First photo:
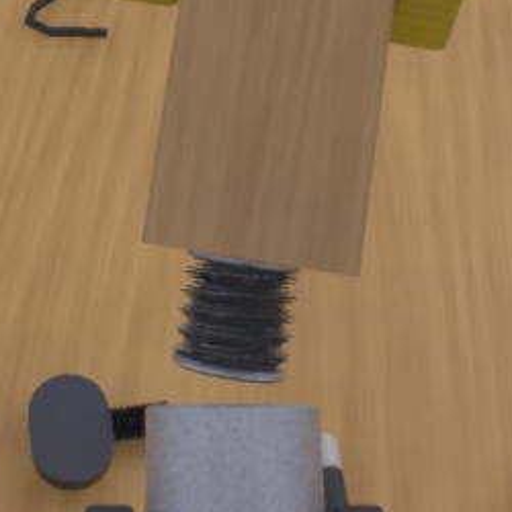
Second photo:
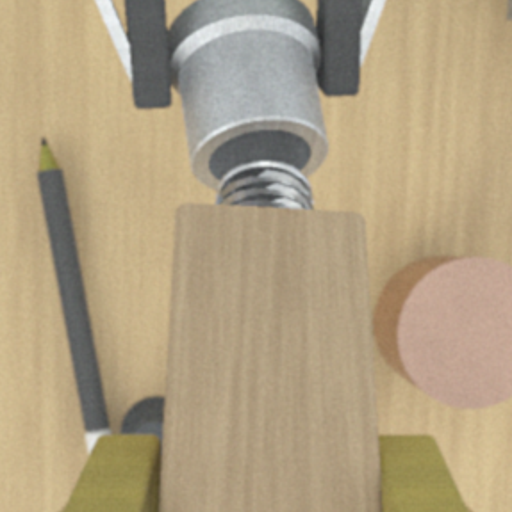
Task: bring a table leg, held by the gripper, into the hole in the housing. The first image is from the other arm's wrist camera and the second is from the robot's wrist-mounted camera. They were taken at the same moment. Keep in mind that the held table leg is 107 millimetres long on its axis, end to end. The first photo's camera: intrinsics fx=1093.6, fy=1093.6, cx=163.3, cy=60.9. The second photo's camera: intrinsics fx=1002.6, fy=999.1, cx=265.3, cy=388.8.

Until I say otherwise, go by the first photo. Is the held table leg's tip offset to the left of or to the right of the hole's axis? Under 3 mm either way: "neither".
neither
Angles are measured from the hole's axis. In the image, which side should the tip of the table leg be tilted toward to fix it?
Right
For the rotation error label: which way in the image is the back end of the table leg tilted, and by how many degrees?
Right, 10°
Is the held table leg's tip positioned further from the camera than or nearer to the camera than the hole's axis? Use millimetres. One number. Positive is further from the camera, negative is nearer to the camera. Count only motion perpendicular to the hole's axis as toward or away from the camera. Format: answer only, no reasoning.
3
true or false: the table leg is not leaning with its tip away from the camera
false
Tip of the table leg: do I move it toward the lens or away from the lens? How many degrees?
Toward the lens, 11°
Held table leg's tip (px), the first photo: (228, 371)
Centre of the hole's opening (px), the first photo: (232, 405)
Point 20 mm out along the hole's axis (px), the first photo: (229, 250)
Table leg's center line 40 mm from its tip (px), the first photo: (270, 76)
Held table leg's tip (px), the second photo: (264, 191)
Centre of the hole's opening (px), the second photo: (259, 159)
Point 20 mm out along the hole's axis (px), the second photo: (277, 270)
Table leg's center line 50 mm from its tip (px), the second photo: (264, 468)
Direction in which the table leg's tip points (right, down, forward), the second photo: [0.00, -0.86, 0.52]
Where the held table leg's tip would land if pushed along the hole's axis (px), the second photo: (260, 168)
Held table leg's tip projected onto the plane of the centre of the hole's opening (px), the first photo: (228, 405)
